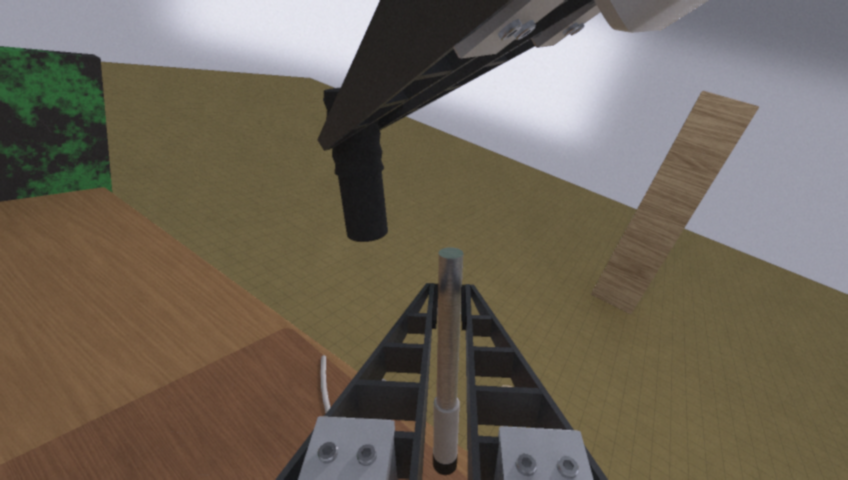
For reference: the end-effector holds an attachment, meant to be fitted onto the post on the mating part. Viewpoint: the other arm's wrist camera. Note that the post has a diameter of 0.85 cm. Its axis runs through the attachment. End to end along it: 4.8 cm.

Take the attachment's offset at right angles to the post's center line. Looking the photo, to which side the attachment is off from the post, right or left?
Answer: Left
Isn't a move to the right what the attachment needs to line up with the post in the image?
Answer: Yes
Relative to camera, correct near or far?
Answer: Near
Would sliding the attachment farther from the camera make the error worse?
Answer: Yes
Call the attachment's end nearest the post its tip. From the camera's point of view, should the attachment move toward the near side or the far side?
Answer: Toward the near side.
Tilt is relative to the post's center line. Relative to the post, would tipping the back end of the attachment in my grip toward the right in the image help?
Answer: Yes
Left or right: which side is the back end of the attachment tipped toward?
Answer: Left
